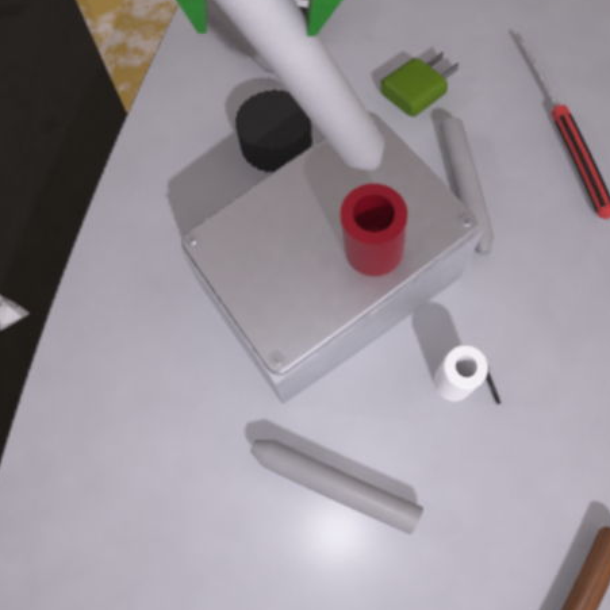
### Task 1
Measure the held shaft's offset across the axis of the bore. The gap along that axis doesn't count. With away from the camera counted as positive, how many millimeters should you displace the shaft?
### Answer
3.4 mm

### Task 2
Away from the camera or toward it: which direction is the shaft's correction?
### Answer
Away from the camera.

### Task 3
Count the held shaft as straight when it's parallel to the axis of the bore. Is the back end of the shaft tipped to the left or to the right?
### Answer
left

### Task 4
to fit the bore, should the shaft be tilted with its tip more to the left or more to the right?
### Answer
left

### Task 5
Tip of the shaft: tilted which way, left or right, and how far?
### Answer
19° to the right
